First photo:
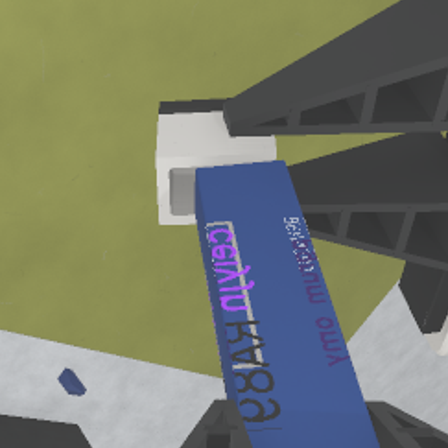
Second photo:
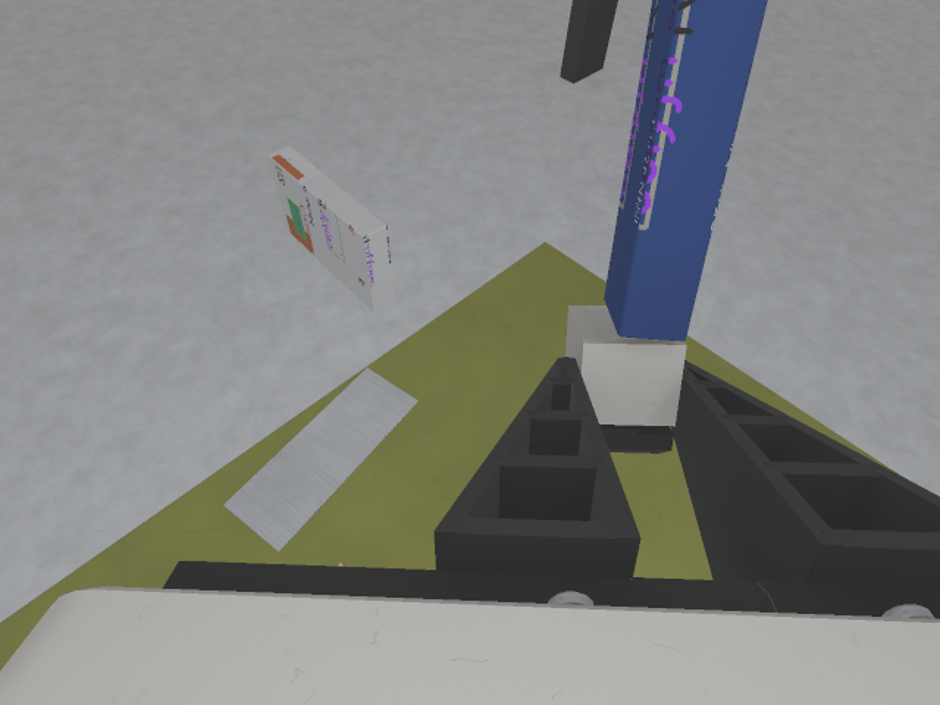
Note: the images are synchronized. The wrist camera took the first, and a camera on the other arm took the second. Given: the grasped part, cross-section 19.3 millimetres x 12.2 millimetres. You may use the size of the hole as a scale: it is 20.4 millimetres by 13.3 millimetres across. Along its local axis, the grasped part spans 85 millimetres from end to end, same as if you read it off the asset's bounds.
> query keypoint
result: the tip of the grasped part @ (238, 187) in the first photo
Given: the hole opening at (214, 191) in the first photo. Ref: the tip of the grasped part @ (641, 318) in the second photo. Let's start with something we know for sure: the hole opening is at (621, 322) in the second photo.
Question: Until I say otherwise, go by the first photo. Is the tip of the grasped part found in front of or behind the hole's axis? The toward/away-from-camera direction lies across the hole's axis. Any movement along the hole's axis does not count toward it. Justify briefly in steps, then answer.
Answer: The first photo: tip at (238, 187), hole at (214, 191)
The second photo: tip at (641, 318), hole at (621, 322)
Let g be the gap along the axis, d the offset away from the first photo's camera, and s the offset to the right in the first photo
s ≈ 5.3 mm
In the first photo it looks -0.4 mm out along the axis: 0.61 g + 0.79 d - 0.02 s = -0.4
In the second photo it looks 1.2 mm out along the axis: 0.96 g - 0.08 d - 0.28 s = 1.2
Solving: g = 2.6 mm, d = -2.4 mm
So: In front

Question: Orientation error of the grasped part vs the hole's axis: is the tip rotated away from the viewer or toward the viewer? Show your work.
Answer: Tip at (238, 187)
50 mm back along its center line: (278, 352)
If it were straight, that would be at (246, 362)
The difference has a component of 7.9 px toward the viewer
At about 3.58 px/mm, that's 7.9 / 3.58 = 2.2 mm
Its rear end leans asin(2.2 / 50) = 3° that way, so its tip points away from the viewer
So: Away

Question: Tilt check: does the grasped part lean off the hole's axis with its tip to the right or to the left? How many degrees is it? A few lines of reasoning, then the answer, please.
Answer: Tip at (238, 187)
50 mm back along its center line: (278, 352)
If it were straight, that would be at (246, 362)
The difference has a component of 32.0 px to the right
At about 5.77 px/mm, that's 32.0 / 5.77 = 5.5 mm
Its rear end leans asin(5.5 / 50) = 6° that way, so its tip points to the left
So: Left, 6°

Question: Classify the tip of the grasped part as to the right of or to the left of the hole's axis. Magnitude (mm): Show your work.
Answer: Tip at (238, 187), hole at (214, 191)
Gap along the axis ≈ 2.6 mm
Pushed straight in, it lands at (238, 180)
Its miss has a component of 23.9 px to the right
Scale that way ≈ 4.51 px/mm
Offset = 23.9 / 4.51 = 5.3 mm
So: Right, 5.3 mm
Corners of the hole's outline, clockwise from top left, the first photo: (168, 168), (262, 164), (258, 213), (170, 215)
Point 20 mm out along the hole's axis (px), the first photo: (215, 251)
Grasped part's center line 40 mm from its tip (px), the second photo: (686, 94)
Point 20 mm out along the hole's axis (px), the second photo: (631, 224)
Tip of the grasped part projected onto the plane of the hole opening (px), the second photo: (640, 331)

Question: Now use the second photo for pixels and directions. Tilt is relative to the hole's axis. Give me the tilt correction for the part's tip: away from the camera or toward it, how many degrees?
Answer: Toward the camera, 5°
